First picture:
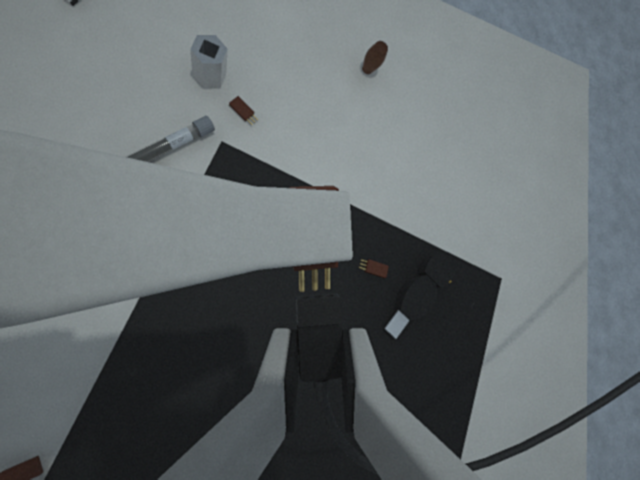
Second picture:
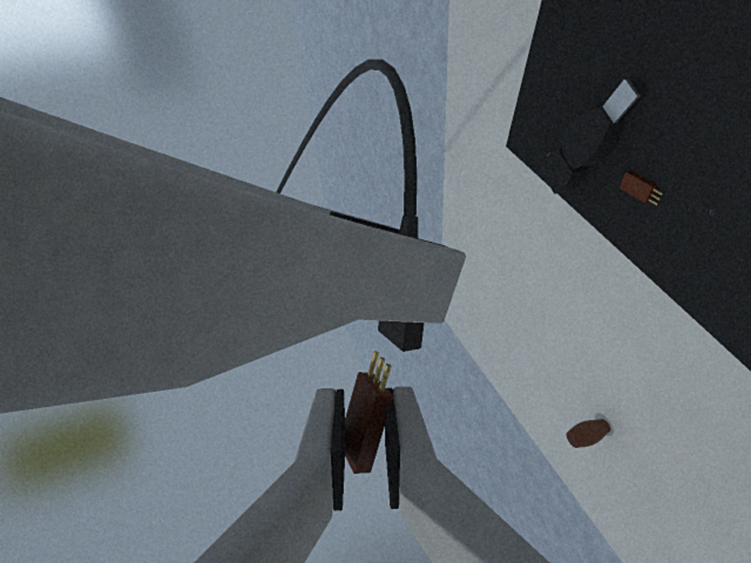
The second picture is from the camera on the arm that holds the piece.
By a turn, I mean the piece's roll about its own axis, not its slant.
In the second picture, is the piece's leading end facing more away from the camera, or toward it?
toward
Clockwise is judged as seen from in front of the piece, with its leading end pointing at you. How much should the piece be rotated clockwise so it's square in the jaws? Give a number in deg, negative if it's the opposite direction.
22
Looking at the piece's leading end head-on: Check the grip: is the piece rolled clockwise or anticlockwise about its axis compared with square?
anticlockwise
